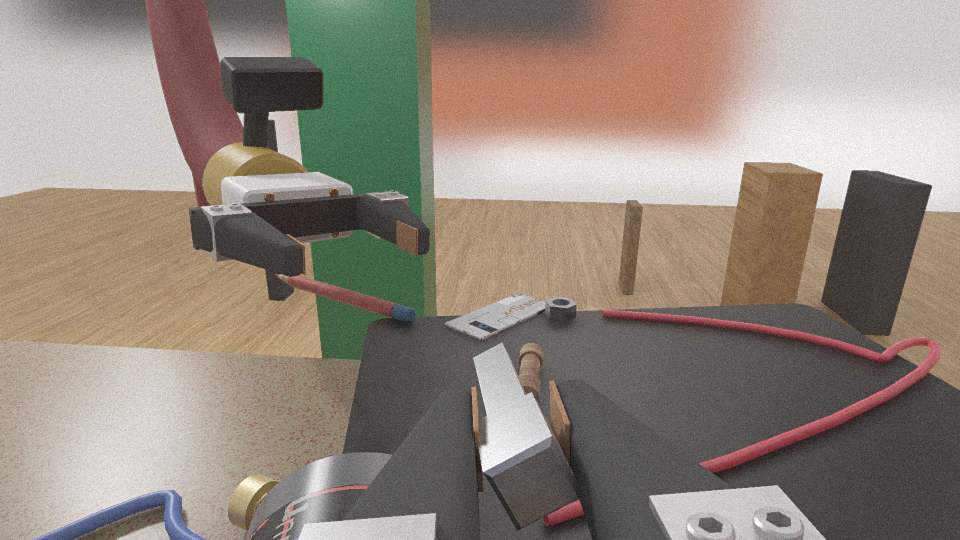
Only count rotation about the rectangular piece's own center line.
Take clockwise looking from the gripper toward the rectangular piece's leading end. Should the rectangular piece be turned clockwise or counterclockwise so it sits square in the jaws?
clockwise
